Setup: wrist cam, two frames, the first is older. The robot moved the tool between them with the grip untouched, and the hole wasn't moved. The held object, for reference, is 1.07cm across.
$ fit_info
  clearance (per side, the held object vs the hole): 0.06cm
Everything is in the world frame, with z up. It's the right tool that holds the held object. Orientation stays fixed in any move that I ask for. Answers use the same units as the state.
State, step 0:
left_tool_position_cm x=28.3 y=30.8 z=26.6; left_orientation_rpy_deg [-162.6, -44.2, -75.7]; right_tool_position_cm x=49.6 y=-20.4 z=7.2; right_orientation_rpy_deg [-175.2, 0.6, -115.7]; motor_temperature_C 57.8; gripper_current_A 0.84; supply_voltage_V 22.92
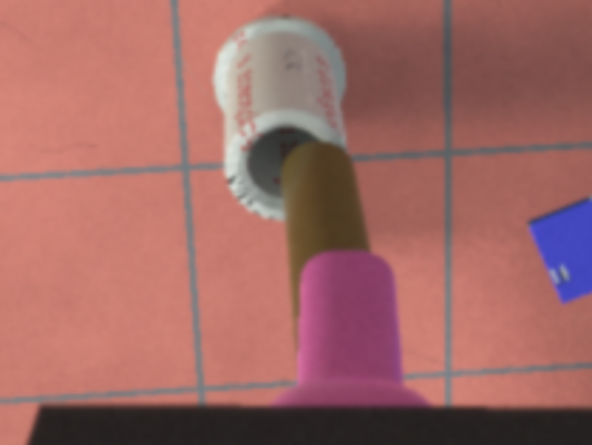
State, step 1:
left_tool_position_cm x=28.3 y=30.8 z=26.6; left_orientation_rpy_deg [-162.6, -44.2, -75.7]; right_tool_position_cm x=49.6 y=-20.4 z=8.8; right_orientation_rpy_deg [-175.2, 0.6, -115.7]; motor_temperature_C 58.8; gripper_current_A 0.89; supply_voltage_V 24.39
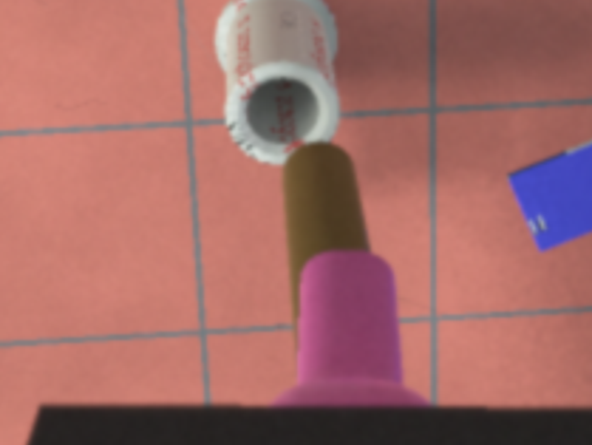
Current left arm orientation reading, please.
[-162.6, -44.2, -75.7]

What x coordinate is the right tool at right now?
49.6 cm
